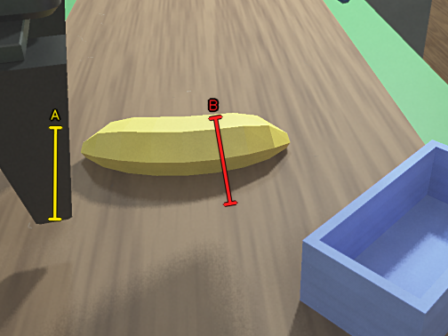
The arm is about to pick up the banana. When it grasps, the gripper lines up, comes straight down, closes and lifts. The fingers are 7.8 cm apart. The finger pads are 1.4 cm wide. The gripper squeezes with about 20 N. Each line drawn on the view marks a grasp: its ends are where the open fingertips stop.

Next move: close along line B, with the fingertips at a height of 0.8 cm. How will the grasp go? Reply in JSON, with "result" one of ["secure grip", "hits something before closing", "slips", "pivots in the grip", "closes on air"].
{"result": "secure grip"}
